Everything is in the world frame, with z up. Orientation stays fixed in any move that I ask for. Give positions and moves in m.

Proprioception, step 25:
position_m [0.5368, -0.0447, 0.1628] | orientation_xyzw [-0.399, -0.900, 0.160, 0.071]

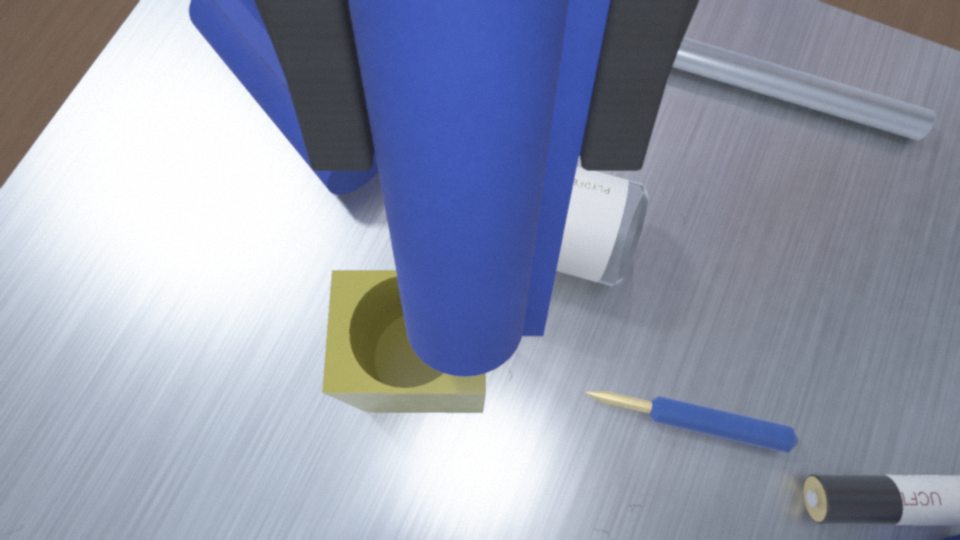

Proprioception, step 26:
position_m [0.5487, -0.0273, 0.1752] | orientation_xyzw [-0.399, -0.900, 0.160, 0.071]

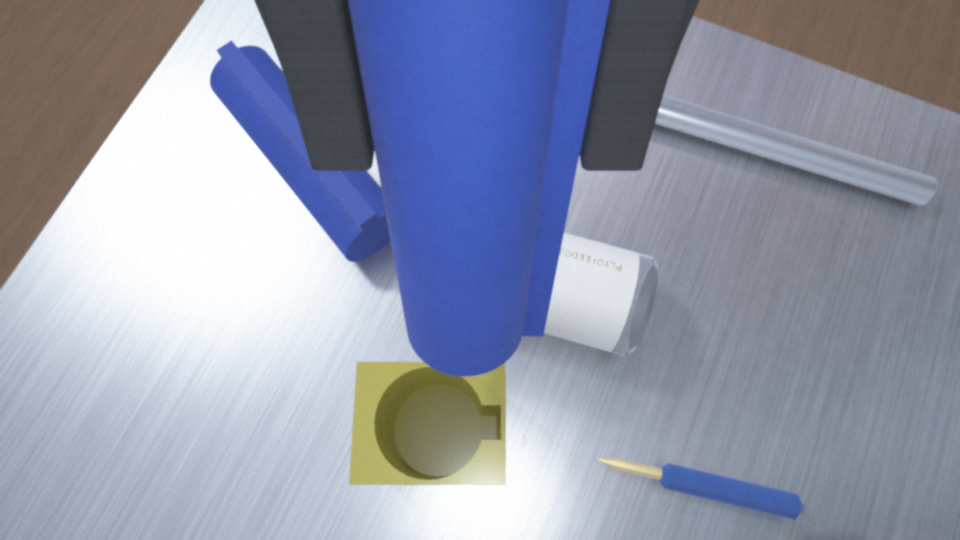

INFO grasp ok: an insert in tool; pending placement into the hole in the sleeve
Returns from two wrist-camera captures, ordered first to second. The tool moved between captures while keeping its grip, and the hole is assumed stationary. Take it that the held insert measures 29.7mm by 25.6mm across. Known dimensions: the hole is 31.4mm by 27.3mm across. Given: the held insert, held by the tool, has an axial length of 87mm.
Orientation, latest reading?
[-0.399, -0.900, 0.160, 0.071]

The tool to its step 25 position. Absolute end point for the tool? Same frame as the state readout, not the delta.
[0.5368, -0.0447, 0.1628]

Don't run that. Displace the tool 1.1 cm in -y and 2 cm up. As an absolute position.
[0.5487, -0.0383, 0.1952]
